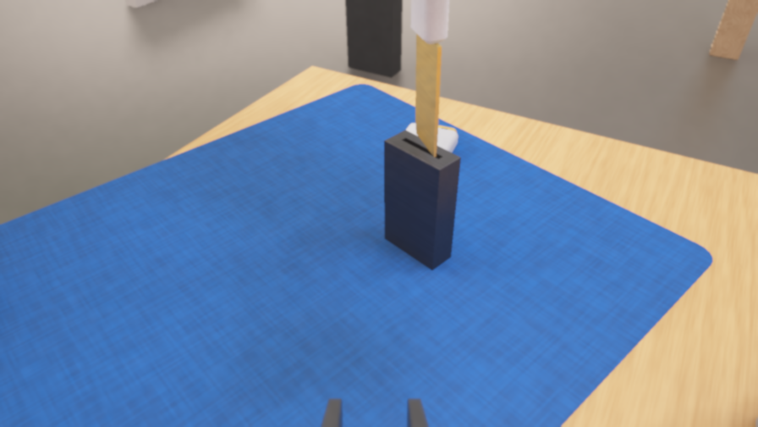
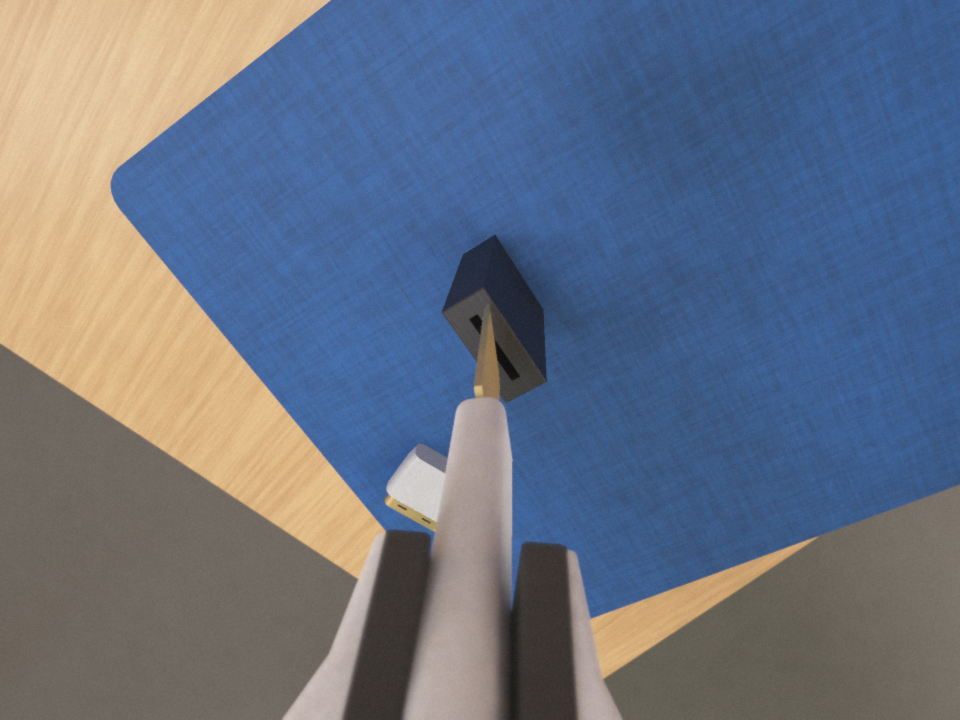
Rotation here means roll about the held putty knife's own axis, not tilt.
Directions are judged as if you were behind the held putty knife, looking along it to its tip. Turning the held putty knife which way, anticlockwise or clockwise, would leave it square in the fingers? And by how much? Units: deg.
11.8° clockwise
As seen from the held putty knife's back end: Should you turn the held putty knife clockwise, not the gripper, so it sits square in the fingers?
yes
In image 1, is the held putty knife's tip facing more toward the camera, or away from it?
away
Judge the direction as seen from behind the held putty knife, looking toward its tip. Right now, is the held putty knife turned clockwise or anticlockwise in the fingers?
anticlockwise
